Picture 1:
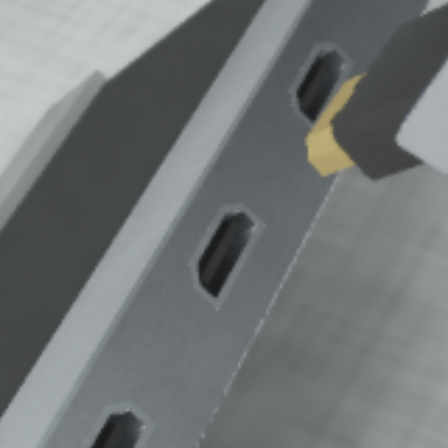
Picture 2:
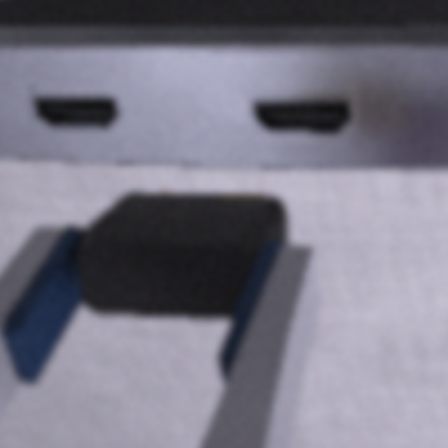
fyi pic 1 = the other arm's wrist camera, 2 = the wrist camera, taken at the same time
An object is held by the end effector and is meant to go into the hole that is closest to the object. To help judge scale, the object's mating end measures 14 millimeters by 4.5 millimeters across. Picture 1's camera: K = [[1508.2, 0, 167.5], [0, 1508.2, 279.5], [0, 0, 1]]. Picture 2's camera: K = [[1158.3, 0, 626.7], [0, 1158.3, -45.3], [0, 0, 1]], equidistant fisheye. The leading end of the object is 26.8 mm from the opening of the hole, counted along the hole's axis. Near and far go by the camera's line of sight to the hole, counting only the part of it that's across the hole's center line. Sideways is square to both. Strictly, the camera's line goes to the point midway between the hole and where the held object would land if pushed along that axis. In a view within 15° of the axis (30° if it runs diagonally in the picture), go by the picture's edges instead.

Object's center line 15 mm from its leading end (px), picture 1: [423, 87]
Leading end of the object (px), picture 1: [337, 123]
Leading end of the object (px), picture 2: [219, 210]
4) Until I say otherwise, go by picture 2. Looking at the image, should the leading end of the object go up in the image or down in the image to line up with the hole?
Up
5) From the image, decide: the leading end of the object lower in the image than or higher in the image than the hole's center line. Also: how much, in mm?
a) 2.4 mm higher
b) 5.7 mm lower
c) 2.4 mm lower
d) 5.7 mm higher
b
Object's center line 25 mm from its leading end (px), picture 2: [171, 270]
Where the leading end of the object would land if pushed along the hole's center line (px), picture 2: [281, 155]
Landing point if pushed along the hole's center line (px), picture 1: [204, 204]
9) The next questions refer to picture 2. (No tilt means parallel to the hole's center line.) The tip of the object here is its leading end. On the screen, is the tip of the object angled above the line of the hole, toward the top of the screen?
No
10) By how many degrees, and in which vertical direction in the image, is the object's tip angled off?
3° down
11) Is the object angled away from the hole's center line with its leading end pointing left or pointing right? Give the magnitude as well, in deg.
Left, 8°
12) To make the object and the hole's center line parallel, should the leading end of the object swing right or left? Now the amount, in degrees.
Right, 8°
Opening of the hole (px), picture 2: [302, 116]
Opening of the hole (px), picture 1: [224, 249]
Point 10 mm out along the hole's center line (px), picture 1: [271, 223]
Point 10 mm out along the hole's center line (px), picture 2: [282, 133]
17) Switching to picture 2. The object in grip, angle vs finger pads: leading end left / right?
Left
